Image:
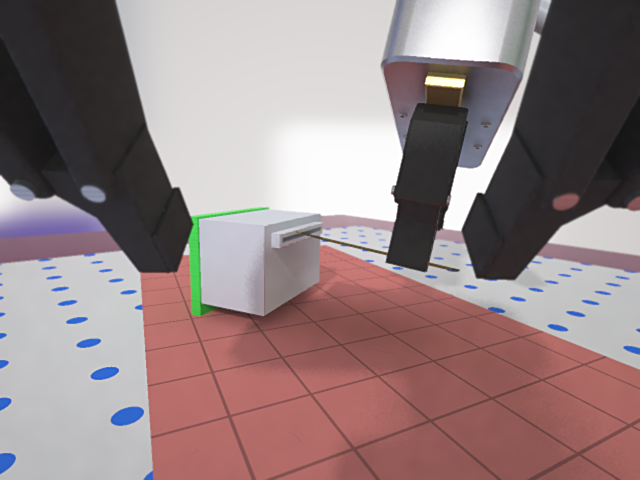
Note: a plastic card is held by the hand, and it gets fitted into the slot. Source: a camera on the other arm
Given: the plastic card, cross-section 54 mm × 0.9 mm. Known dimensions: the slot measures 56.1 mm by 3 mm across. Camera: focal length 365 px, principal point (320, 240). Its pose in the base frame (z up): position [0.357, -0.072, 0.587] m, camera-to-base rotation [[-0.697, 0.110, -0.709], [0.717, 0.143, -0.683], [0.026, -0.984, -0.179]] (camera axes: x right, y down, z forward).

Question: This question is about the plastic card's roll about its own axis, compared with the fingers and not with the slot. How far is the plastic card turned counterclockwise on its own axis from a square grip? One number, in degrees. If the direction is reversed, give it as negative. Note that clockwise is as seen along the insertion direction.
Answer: 0

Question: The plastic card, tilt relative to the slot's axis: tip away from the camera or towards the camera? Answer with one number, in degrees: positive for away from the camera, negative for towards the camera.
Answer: -5

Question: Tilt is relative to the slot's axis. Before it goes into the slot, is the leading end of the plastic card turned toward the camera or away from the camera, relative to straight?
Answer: toward

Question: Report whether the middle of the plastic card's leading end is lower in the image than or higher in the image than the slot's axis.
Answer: Lower

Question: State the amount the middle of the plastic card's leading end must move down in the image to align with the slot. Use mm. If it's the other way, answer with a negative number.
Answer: -1.0

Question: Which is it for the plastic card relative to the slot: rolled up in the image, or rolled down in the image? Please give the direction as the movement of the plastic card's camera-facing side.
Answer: Up

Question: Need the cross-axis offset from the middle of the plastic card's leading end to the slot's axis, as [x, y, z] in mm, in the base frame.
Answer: [-8.2, -3.0, -0.6]

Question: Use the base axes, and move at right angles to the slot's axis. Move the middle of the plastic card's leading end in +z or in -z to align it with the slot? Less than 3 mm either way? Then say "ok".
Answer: ok

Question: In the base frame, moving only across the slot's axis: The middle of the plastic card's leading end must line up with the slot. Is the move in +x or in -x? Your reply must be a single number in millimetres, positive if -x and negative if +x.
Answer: +8.2

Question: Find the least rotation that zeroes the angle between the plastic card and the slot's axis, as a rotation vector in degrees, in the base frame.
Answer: [8, 3, -4]

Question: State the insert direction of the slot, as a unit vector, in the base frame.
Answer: [0.35, -0.94, 0.00]

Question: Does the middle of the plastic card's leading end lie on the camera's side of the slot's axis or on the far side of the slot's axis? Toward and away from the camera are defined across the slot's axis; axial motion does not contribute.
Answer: Camera's side

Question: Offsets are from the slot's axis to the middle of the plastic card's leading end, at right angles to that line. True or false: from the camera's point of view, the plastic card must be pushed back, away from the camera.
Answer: True

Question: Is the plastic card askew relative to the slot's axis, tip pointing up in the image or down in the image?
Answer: Up

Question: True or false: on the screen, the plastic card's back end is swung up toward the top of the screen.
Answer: False

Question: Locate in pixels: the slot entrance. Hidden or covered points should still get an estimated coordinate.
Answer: (304, 233)

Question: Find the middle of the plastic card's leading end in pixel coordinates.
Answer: (311, 236)

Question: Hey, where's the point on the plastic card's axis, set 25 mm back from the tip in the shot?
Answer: (349, 245)

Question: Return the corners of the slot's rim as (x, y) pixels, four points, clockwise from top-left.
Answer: (282, 238), (321, 226), (321, 230), (282, 243)

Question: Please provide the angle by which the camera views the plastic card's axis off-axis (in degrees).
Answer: 71 degrees

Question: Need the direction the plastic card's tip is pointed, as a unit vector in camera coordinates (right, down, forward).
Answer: [-0.93, -0.22, 0.30]

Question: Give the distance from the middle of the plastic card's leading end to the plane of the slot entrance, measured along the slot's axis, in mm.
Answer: 9.1 mm

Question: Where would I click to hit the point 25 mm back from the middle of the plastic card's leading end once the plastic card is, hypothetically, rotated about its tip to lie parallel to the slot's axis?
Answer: (349, 240)

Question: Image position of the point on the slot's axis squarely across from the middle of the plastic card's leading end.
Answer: (316, 235)

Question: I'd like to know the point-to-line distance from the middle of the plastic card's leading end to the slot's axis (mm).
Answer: 8.7 mm
